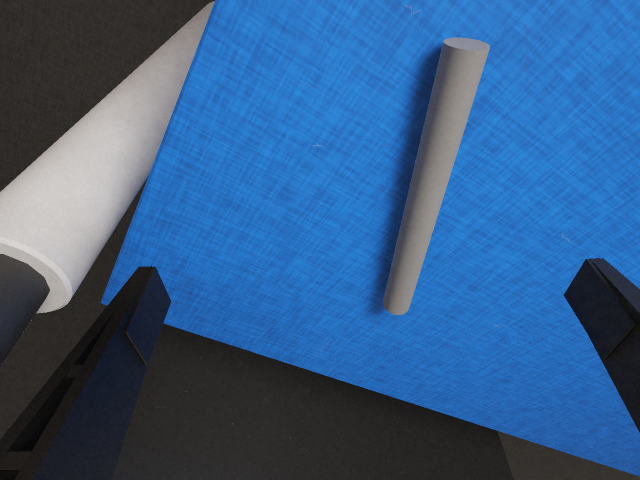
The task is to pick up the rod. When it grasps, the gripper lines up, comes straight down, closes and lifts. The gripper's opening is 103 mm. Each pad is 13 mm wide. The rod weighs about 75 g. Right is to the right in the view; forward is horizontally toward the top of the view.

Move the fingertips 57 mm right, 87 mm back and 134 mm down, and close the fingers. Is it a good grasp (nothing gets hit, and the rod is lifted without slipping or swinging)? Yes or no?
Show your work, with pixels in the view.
Open fingertips: [346, 220] and [500, 217]
Their height above the table: 20 mm
Way in: clear.
The fingers overlap it by 3 mm from their tips.
They meet a corner or a slope.
That's too steep for friction to hold.
Answer: No

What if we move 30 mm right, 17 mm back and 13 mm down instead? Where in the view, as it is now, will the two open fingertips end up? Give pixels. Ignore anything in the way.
[290, 290] and [626, 285]

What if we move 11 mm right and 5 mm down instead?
[212, 270] and [606, 263]

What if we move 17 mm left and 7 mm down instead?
[108, 264] and [495, 257]

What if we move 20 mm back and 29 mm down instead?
[205, 260] and [504, 254]
